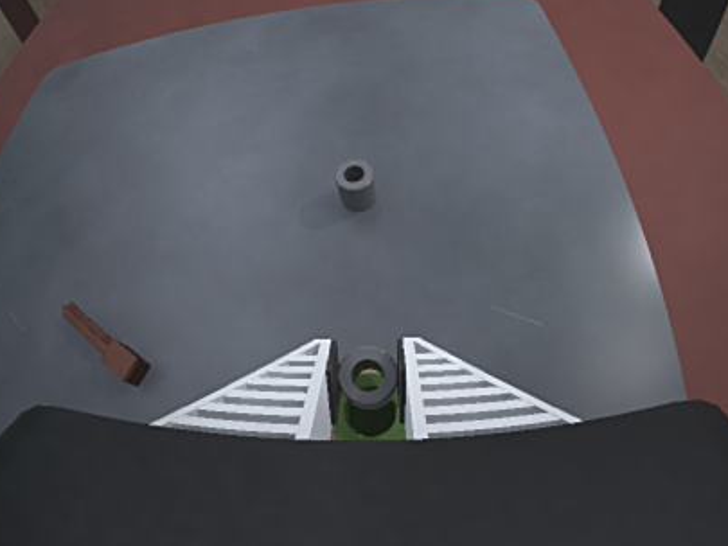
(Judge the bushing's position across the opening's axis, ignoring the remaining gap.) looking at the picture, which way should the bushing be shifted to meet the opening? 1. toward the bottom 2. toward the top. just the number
1
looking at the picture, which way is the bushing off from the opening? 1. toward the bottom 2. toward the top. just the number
2
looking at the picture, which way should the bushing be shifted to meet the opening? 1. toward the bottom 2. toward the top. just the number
1
